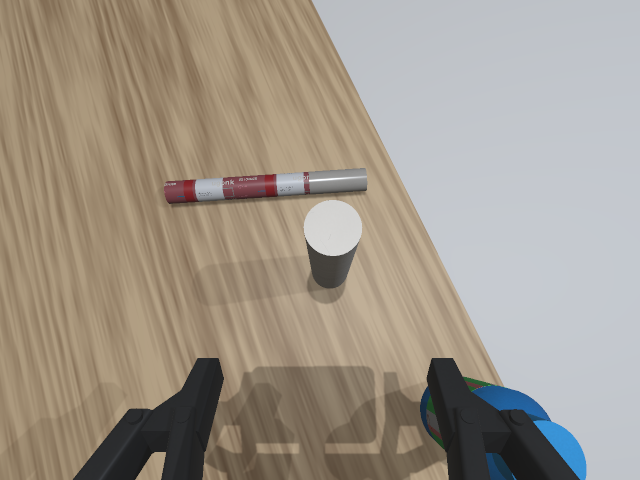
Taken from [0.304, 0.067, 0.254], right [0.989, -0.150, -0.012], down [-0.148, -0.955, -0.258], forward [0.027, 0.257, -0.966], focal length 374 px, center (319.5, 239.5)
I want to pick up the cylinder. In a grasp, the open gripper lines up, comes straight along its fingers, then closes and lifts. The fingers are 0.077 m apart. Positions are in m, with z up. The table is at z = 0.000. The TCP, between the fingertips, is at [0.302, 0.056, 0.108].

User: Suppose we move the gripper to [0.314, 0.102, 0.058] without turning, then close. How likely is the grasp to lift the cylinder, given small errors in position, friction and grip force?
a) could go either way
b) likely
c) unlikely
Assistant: a
